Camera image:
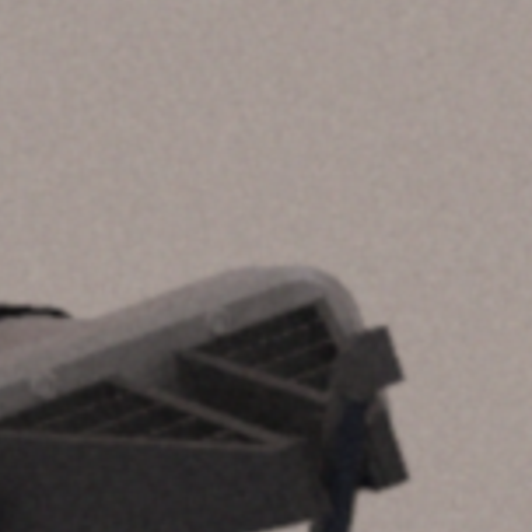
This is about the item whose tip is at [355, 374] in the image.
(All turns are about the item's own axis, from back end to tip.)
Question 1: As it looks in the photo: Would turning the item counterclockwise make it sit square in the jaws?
Yes

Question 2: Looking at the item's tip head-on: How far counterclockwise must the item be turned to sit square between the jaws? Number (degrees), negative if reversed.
+21

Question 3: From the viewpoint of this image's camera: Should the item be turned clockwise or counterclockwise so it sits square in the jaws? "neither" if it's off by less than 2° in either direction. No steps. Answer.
Counterclockwise

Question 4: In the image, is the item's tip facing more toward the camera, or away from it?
Toward

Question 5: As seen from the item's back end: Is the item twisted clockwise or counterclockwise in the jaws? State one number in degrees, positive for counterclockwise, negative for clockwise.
+21
